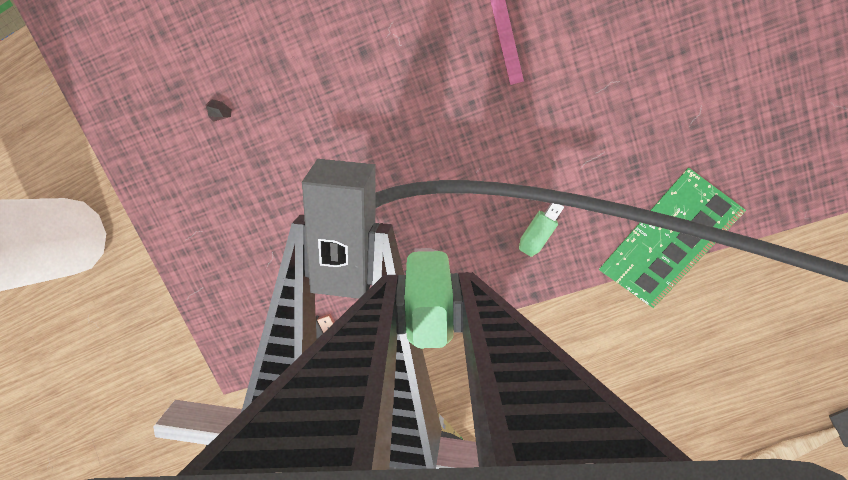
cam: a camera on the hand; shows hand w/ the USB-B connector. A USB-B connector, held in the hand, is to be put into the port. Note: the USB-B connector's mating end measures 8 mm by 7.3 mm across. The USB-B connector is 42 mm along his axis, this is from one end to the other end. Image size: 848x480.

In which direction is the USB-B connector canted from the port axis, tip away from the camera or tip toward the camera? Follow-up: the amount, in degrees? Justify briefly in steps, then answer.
Tip at [427, 260]
30 mm back along its center line: [429, 305]
If it were straight, that would be at [411, 328]
The difference has a component of 25.1 px toward the camera
At about 3.16 px/mm, that's 25.1 / 3.16 = 7.9 mm
Its tail end leans asin(7.9 / 30) = 15° that way, so its tip points away from the camera
Answer: 15 degrees away

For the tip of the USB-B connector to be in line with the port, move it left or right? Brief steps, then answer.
Tip at [427, 260], port at [333, 253]
Gap along the axis ≈ 1.2 mm
Pushed straight in, it lands at [428, 258]
Its miss has a component of 90.9 px right
Scale that way ≈ 3.41 px/mm
Offset = 90.9 / 3.41 = 26.7 mm
Answer: left

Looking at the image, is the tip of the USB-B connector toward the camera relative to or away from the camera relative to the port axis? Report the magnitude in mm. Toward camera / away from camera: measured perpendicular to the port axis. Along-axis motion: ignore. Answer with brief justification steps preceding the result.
Tip at [427, 260], port at [333, 253]
Gap along the axis ≈ 1.2 mm
Pushed straight in, it lands at [428, 258]
Its miss has a component of 27.4 px toward the camera
Scale that way ≈ 2.75 px/mm
Offset = 27.4 / 2.75 = 10.0 mm
Answer: 10.0 mm toward

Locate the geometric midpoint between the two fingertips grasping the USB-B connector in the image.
[428, 287]

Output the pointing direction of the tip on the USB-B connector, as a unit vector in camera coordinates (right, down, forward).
[-0.01, -0.32, 0.95]
